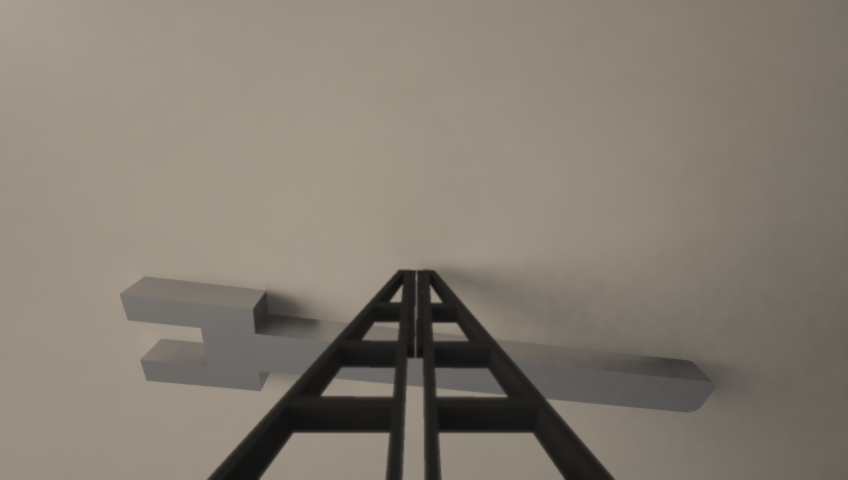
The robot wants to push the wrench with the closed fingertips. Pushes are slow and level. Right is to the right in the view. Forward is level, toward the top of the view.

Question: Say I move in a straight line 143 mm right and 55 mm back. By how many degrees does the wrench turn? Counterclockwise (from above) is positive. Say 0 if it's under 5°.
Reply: 0
